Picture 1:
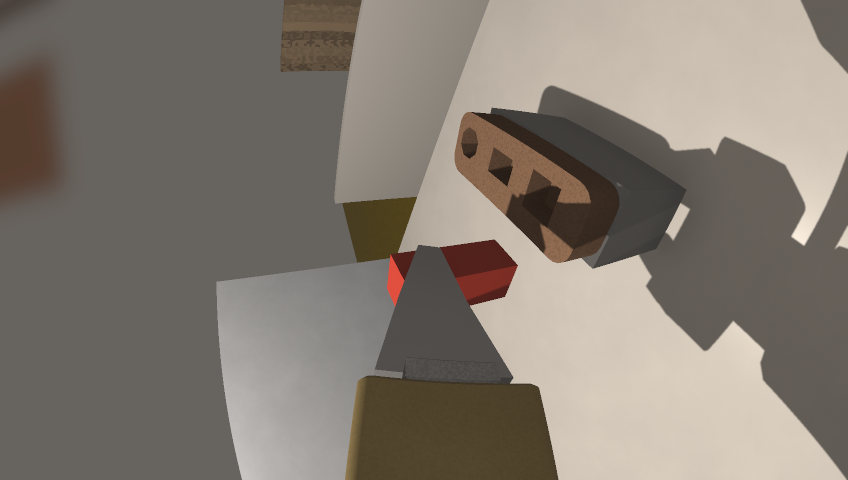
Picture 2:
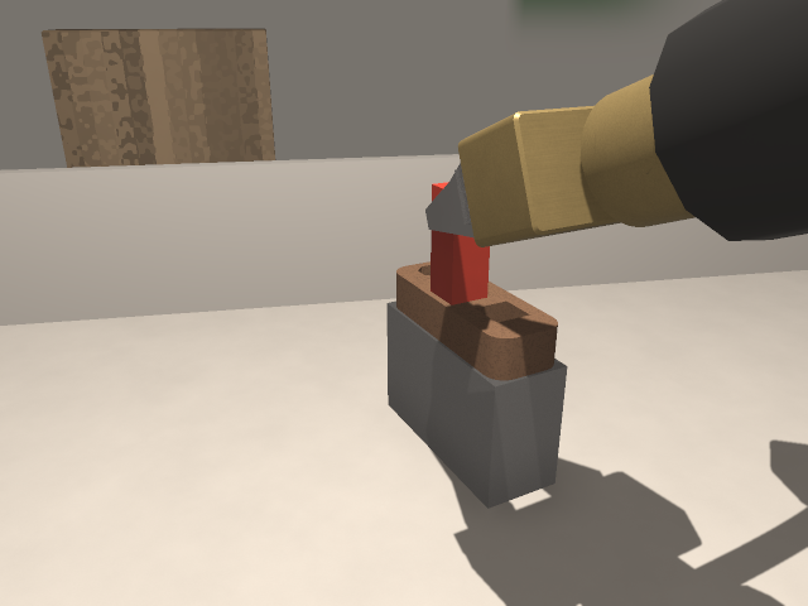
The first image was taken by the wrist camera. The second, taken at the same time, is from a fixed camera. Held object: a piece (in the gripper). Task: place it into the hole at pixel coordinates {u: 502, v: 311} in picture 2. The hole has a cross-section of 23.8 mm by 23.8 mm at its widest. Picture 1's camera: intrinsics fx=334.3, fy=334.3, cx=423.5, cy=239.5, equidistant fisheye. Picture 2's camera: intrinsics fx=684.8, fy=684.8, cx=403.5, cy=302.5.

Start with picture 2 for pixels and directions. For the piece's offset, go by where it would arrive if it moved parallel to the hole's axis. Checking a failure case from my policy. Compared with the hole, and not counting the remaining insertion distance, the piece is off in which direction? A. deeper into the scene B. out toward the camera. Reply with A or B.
B

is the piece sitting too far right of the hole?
no

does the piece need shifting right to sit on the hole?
yes

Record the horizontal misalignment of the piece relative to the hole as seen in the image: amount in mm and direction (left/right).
25.4 mm left
